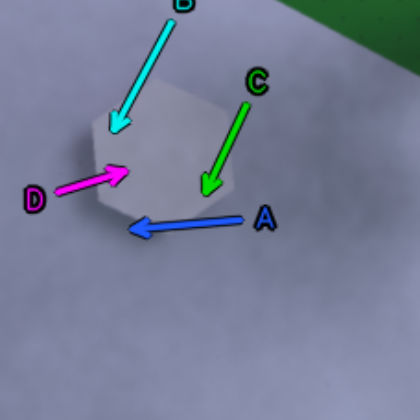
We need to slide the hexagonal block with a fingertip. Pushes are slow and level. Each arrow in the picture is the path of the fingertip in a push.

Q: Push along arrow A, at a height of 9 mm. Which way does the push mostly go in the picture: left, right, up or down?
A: left

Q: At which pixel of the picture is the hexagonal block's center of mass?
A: (162, 157)

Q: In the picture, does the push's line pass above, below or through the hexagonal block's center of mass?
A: Below it

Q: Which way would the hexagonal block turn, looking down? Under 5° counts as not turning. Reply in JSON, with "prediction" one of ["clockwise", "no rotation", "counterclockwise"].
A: {"prediction": "clockwise"}
